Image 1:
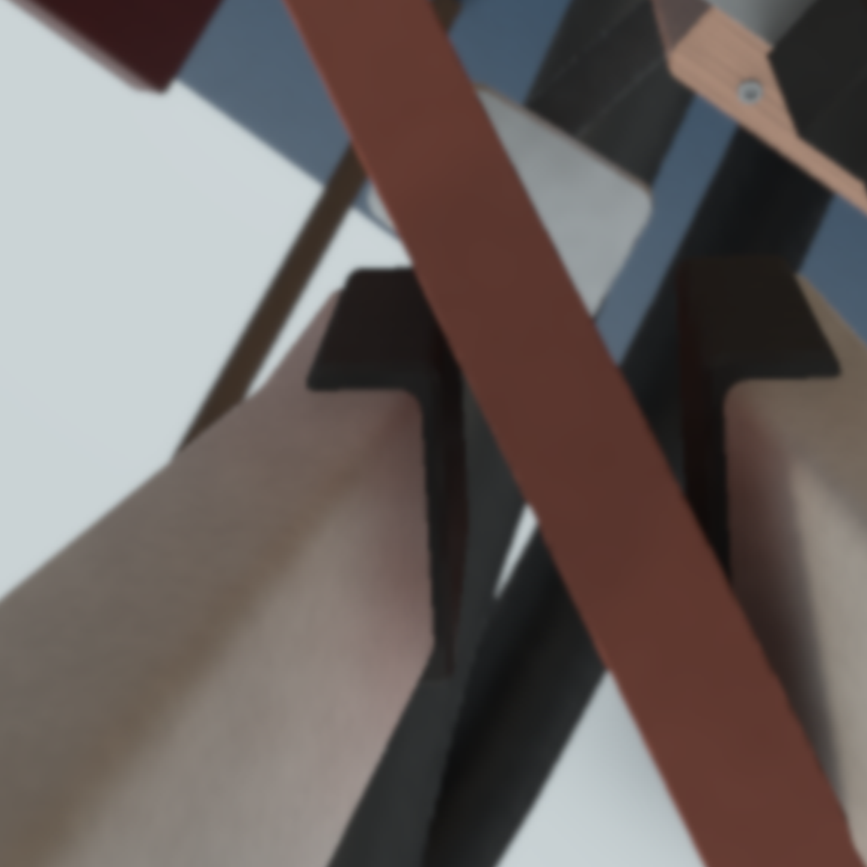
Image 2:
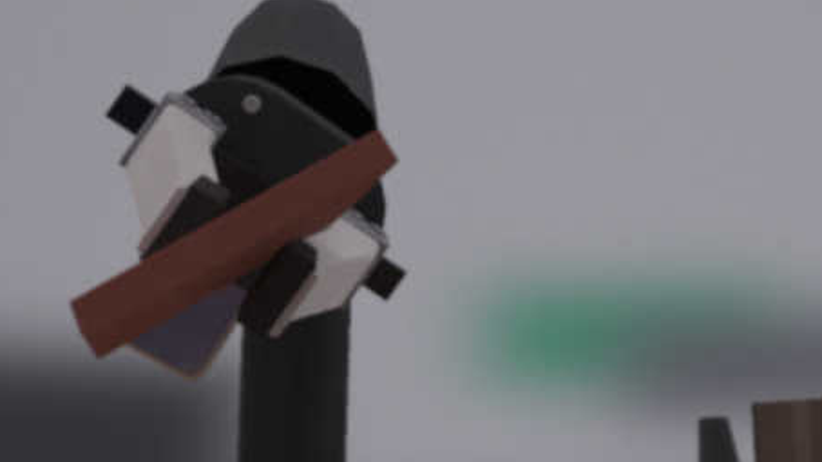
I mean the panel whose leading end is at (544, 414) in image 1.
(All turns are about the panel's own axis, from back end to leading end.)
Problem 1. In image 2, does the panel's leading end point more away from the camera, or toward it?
Toward
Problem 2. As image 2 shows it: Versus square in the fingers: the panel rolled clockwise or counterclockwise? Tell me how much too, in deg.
Clockwise, 25 deg
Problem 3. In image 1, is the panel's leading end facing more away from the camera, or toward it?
Away
